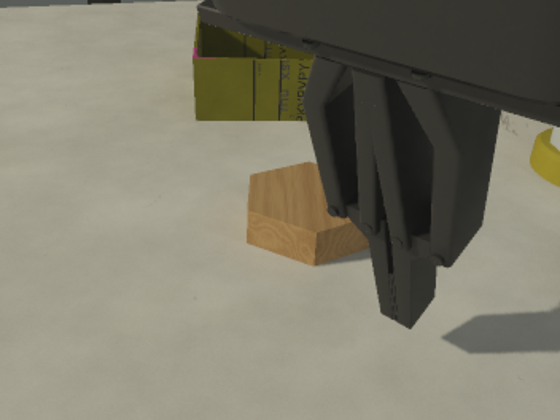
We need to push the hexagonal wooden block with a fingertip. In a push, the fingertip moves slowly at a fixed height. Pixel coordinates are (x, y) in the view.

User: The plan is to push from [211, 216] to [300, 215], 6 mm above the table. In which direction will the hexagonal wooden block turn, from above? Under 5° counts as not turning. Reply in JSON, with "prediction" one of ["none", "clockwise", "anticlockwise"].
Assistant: {"prediction": "none"}
